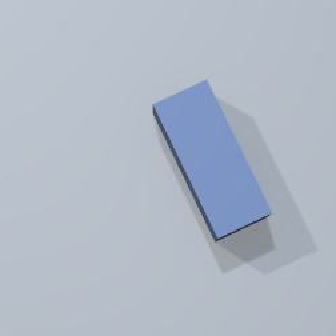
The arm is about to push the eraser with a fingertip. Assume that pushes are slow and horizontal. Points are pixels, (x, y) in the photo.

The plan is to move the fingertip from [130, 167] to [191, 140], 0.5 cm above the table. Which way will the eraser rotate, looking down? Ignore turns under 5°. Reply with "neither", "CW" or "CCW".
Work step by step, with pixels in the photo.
In the photo, it goes mostly right.
The center of mass is at [210, 161].
The push's line passes above the center of mass.
Pushing right, above the center of mass, turns it clockwise.
Answer: CW
